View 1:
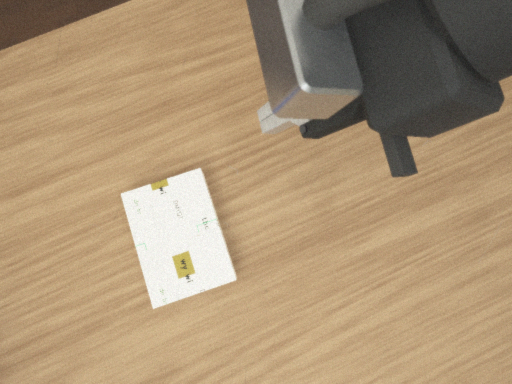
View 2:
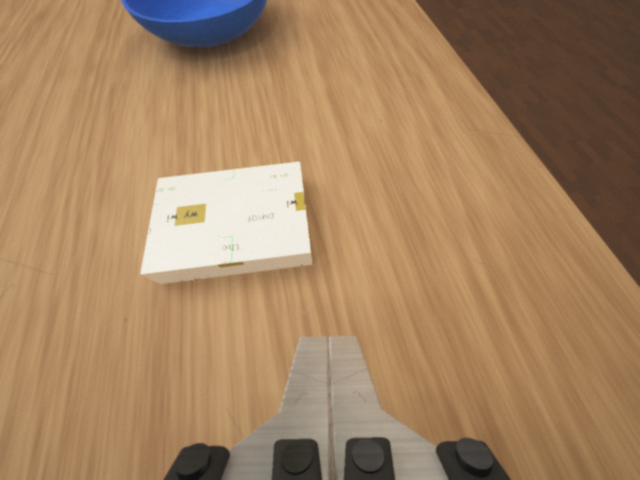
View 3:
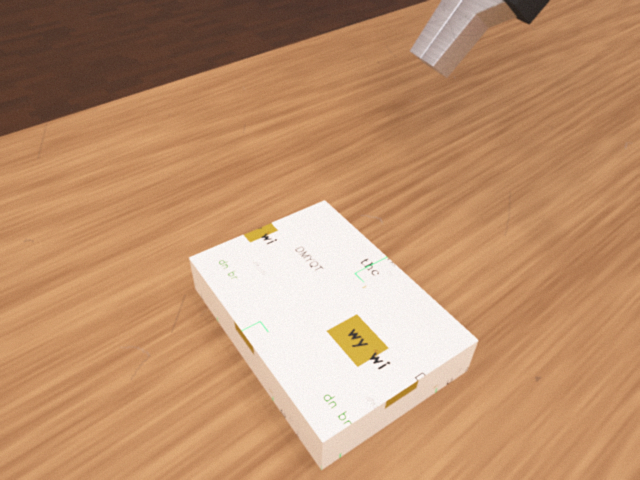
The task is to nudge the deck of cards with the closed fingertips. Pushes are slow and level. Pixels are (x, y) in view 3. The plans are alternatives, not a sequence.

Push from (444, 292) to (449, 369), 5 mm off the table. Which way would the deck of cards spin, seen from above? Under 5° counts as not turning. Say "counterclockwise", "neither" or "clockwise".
clockwise

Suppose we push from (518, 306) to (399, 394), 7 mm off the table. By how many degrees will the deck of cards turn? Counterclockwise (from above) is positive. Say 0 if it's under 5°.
-28

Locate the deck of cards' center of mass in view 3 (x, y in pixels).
(323, 312)
